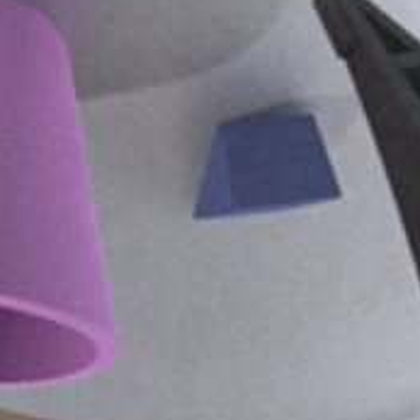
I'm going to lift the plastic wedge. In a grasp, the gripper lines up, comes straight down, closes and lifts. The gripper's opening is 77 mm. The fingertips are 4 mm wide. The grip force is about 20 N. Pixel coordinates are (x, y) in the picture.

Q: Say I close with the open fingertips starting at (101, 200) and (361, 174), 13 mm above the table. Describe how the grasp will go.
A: It's held firmly, and lifts cleanly.
